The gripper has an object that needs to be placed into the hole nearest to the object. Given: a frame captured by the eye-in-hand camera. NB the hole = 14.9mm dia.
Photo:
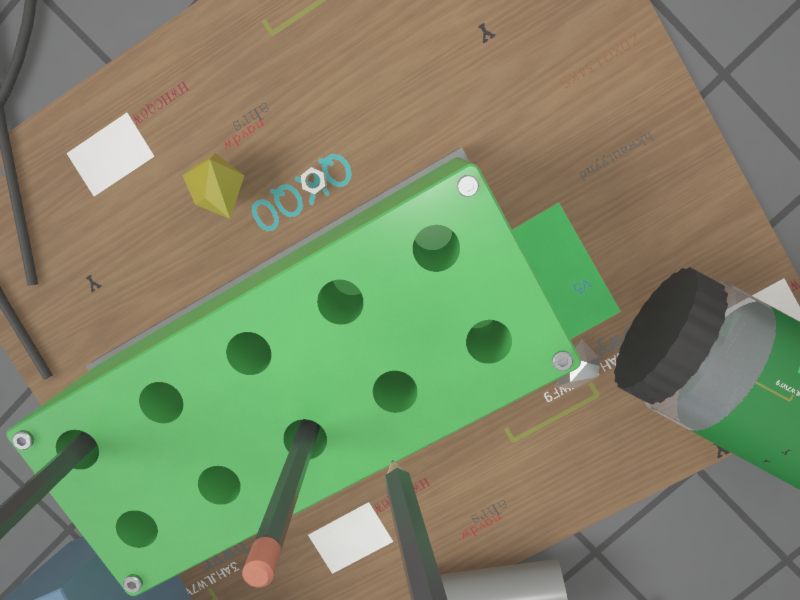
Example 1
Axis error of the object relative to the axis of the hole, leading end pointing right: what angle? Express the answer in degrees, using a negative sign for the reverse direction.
-9
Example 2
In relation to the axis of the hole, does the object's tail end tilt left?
no
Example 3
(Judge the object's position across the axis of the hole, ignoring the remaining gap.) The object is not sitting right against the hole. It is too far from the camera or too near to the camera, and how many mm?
Too far from the camera, by 5.2 mm.
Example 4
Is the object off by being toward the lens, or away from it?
Away from the lens, 5.2 mm.
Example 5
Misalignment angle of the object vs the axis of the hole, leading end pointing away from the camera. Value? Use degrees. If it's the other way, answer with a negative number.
1
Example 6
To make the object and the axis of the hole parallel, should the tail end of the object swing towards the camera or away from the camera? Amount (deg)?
away, 1°
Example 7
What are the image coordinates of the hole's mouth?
(395, 391)
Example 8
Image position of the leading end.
(392, 461)
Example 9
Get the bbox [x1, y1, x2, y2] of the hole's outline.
[372, 370, 417, 412]
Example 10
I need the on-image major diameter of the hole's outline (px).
45 px
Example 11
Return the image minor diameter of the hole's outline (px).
42 px
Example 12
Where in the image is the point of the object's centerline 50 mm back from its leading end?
(422, 574)
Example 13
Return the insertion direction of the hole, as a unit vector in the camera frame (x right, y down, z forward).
[0.02, -0.25, 0.97]
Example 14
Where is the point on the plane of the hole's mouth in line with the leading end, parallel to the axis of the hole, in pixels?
(395, 406)
